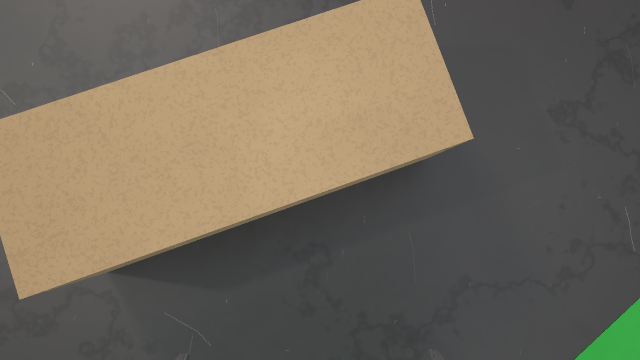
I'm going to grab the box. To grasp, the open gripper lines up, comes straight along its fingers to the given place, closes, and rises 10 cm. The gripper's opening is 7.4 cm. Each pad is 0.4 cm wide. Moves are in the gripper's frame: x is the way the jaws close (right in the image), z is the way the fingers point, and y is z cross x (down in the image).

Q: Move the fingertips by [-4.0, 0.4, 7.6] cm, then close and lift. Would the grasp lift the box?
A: No.
